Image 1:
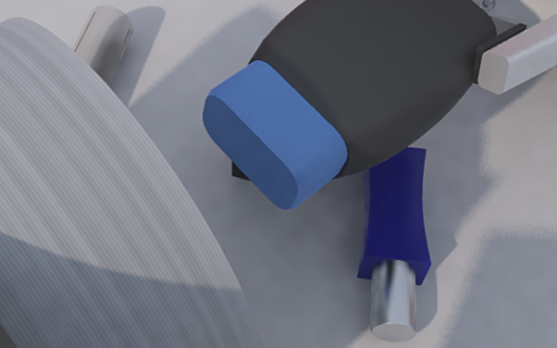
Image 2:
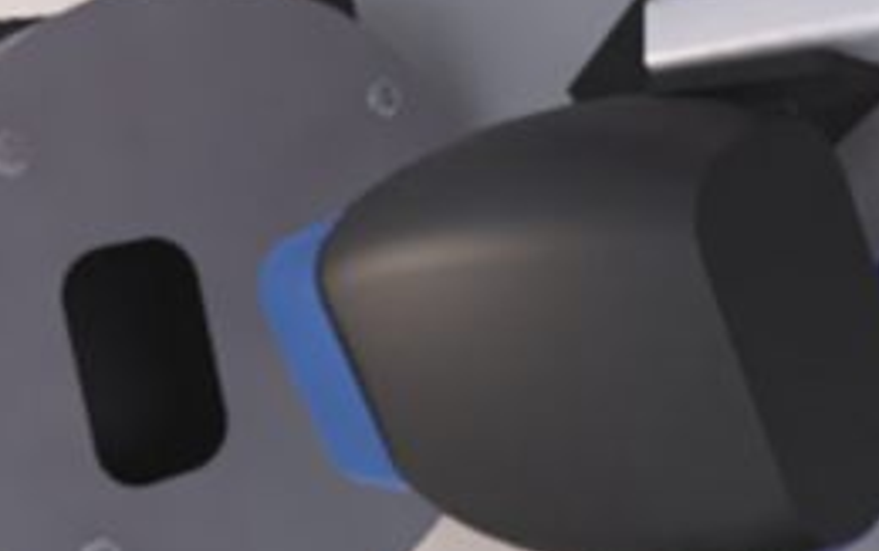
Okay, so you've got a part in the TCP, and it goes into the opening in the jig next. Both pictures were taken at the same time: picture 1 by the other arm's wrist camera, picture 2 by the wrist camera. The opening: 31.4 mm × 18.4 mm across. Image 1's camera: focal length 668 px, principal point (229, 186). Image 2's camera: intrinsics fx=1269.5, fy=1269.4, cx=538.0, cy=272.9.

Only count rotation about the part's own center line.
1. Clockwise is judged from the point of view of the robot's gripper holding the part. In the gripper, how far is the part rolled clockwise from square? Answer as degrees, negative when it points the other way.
-26.3
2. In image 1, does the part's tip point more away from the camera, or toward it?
Toward
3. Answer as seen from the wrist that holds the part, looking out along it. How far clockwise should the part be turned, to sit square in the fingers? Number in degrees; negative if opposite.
26.3
